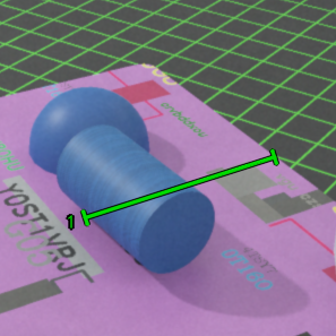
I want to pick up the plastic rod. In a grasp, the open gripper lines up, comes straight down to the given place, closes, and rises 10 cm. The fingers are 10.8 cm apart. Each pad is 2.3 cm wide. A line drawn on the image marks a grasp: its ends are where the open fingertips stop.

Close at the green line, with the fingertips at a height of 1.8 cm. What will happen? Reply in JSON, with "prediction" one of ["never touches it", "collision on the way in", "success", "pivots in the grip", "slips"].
{"prediction": "success"}
